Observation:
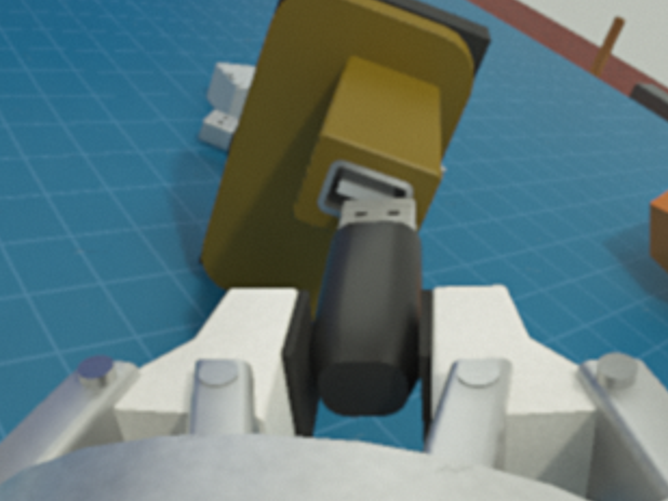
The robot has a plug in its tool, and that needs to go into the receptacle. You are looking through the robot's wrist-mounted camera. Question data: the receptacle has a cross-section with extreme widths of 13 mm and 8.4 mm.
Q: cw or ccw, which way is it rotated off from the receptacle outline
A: ccw

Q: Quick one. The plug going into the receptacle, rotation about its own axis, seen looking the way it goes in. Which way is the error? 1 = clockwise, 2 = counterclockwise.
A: 2

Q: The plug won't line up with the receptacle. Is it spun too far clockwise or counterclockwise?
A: It's spun 23° too far counterclockwise.

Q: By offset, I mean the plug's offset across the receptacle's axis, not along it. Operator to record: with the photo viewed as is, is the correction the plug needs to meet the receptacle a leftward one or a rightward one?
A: Leftward

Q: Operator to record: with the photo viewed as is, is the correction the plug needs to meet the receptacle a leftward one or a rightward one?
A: Leftward

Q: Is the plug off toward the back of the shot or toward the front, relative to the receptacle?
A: Toward the back
